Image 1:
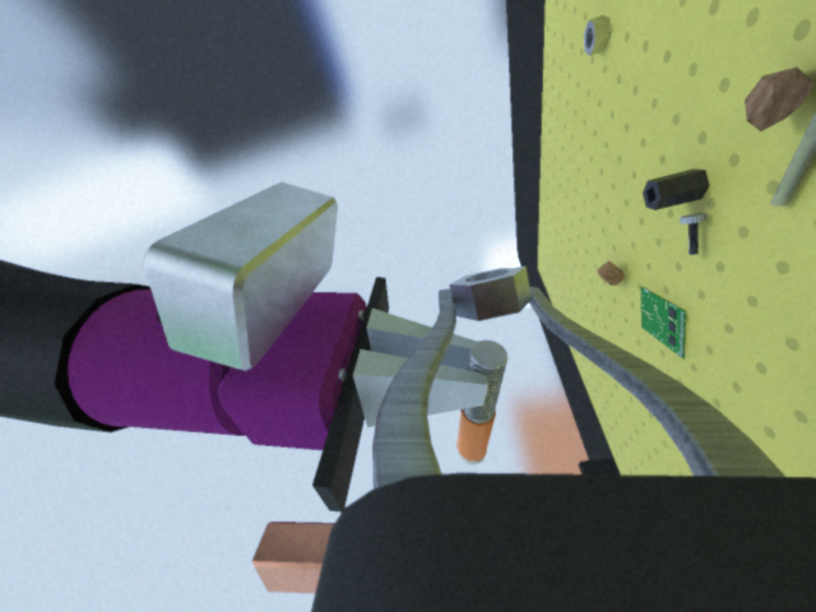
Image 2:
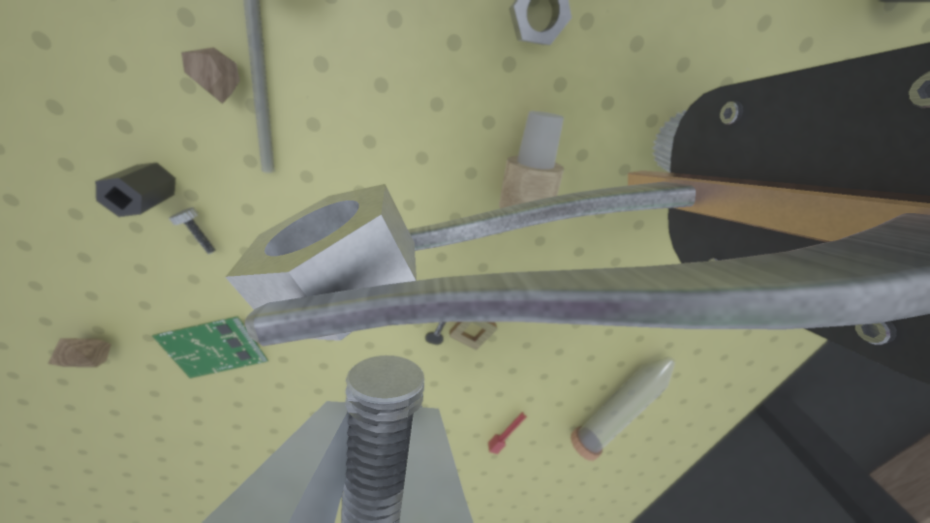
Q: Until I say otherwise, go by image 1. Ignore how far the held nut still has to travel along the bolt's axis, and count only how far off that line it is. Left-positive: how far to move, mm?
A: -1.2 mm

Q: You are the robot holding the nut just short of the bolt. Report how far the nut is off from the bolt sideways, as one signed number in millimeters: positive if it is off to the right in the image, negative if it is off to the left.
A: -1.2 mm

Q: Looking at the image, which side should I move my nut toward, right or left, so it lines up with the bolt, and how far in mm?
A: Right, 1.2 mm

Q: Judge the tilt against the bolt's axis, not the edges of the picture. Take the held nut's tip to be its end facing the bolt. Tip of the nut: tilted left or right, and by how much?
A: Right by 20°

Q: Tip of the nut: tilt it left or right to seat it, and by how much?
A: Left by 20°

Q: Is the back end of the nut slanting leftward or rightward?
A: It slants leftward.

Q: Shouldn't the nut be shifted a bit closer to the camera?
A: Yes

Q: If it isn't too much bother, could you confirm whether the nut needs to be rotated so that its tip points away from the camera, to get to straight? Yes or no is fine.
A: Yes

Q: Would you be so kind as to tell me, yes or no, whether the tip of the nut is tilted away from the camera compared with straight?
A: No

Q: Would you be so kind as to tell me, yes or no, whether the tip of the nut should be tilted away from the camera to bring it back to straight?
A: Yes
